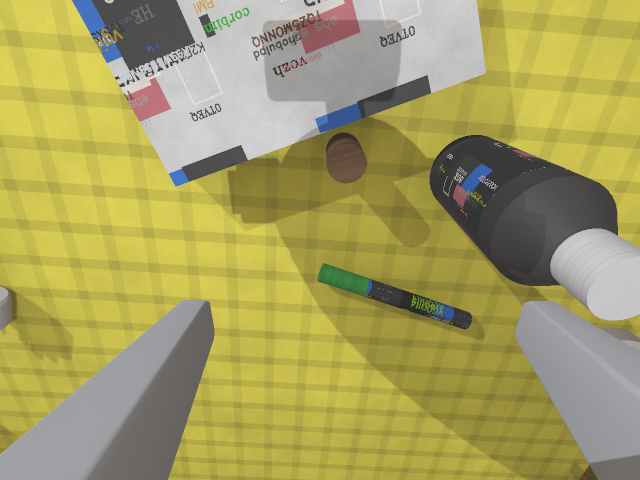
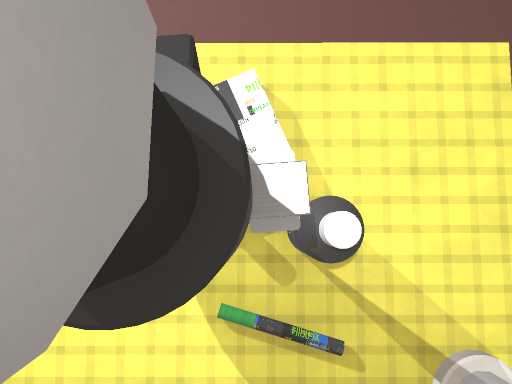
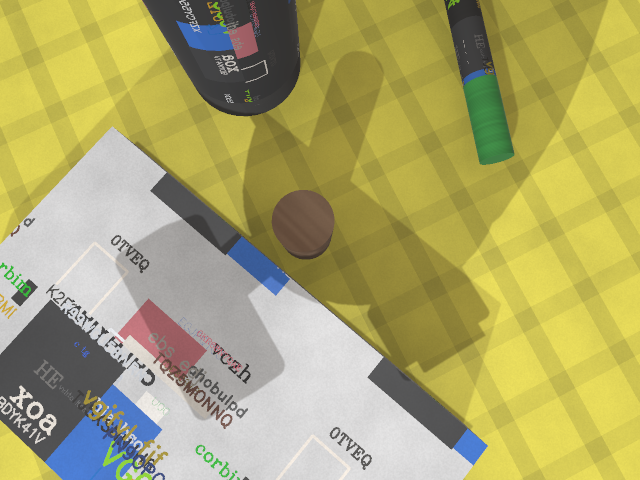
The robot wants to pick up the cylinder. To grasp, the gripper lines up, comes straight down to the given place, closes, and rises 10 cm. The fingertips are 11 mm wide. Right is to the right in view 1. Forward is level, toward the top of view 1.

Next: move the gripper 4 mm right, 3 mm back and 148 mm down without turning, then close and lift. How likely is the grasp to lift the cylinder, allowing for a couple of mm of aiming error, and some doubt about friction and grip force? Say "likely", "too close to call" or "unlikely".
unlikely

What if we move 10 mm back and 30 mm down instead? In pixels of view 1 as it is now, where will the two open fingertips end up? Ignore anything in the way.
(243, 280) and (462, 280)

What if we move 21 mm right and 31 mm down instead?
(309, 252) and (536, 253)
